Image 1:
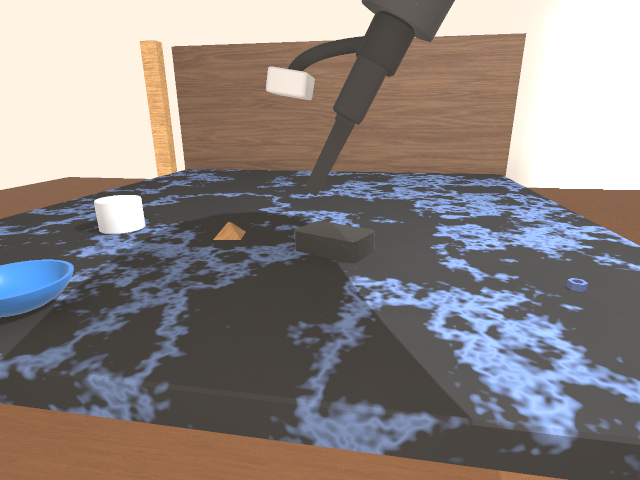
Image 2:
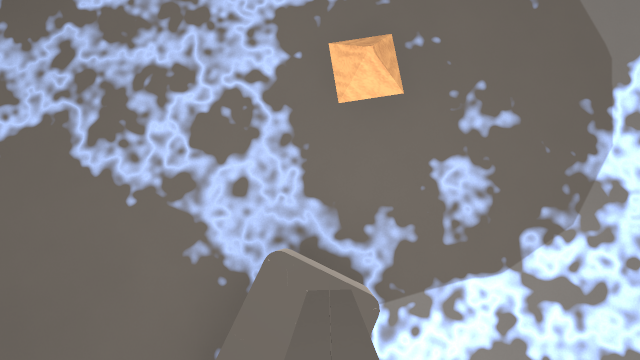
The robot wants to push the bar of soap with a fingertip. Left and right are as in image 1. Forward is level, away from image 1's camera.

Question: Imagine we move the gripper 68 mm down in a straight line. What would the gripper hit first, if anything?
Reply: The bar of soap
